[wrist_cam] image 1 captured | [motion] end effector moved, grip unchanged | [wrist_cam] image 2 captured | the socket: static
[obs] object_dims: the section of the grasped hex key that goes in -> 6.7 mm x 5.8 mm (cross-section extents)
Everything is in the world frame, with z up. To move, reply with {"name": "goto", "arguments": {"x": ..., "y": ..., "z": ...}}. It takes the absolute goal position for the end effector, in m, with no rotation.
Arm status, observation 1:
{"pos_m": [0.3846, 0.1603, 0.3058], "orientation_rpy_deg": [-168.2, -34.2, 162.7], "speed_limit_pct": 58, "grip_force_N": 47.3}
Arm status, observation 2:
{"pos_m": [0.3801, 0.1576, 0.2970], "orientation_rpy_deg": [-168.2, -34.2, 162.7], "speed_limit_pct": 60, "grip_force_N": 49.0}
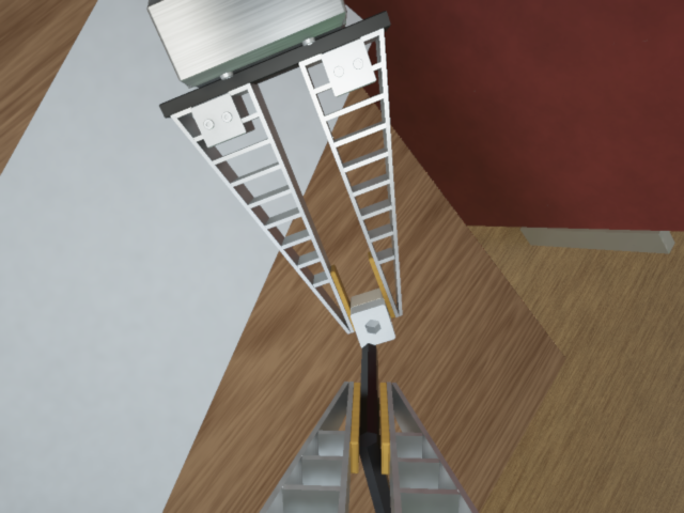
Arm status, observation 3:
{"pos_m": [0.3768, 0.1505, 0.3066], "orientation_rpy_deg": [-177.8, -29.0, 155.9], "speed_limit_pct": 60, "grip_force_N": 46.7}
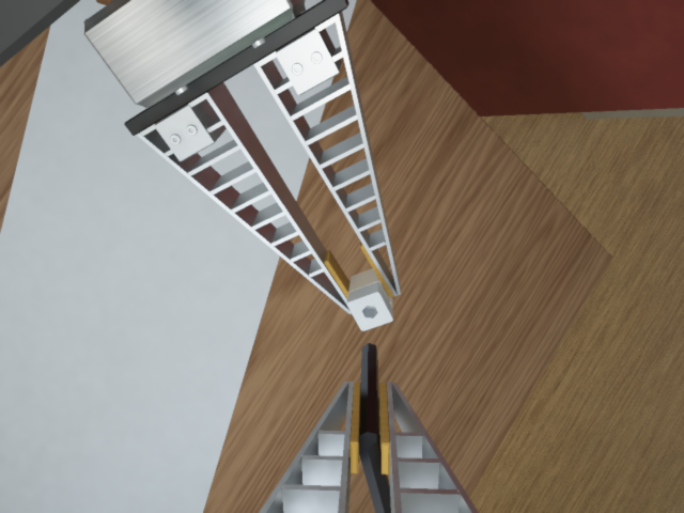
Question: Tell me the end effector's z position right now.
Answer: 0.3066 m
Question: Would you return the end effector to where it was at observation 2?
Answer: {"name": "goto", "arguments": {"x": 0.3801, "y": 0.1576, "z": 0.2970}}
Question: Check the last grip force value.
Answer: 46.7 N
